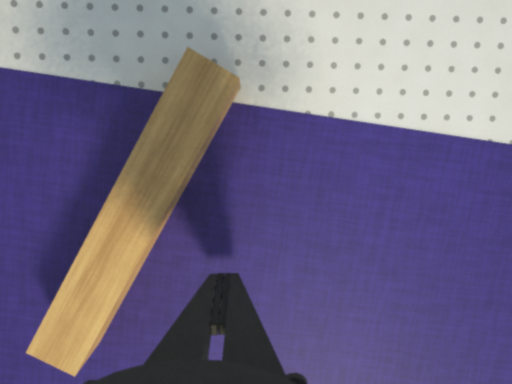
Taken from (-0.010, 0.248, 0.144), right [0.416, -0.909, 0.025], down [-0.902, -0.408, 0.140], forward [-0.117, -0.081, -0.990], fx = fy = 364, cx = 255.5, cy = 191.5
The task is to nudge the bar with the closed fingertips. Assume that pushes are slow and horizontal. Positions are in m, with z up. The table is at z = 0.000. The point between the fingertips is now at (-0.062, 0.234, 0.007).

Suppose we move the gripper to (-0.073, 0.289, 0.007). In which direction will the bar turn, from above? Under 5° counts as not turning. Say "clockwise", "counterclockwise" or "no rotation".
clockwise

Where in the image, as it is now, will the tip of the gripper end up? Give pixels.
(82, 247)

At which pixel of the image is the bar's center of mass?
(137, 214)
